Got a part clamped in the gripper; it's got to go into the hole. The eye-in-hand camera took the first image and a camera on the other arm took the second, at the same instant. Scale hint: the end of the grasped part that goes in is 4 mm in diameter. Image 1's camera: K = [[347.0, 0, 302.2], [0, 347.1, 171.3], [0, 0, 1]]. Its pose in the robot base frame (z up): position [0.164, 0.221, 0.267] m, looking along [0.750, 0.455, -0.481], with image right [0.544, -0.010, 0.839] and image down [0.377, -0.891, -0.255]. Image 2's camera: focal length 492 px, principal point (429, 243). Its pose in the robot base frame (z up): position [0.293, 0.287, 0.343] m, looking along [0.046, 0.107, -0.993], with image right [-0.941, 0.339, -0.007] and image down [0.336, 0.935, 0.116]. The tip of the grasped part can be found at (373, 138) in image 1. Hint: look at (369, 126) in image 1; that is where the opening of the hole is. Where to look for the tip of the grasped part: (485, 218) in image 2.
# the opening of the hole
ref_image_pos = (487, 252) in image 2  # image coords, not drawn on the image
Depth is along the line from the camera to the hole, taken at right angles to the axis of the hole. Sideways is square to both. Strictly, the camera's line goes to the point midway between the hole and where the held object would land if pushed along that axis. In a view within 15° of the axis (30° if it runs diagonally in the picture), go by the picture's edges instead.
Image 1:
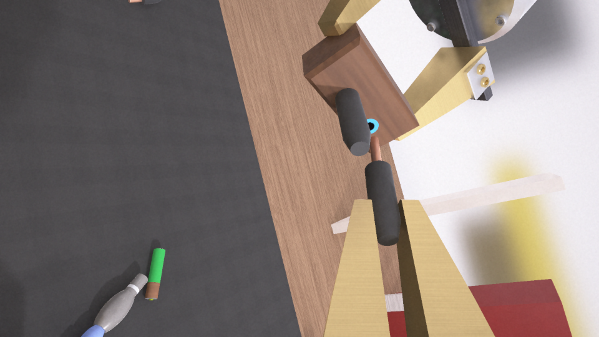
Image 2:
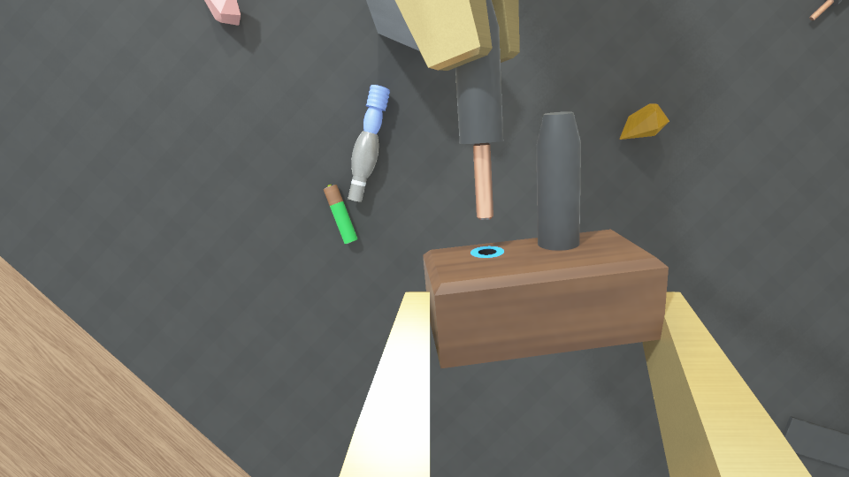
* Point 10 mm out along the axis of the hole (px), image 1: (373, 141)
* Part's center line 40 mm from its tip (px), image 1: (384, 216)
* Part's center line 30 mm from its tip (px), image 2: (478, 88)
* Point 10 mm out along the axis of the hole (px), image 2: (485, 212)
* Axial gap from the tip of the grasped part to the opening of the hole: 8.5 mm
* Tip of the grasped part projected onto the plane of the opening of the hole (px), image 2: (486, 252)
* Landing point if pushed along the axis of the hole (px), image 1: (369, 126)
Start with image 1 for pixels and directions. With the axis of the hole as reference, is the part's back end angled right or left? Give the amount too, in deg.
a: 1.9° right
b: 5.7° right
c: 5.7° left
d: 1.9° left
c
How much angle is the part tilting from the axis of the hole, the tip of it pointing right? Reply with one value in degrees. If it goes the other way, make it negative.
5.7
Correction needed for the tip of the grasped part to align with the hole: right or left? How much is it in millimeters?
Left, 0.2 mm
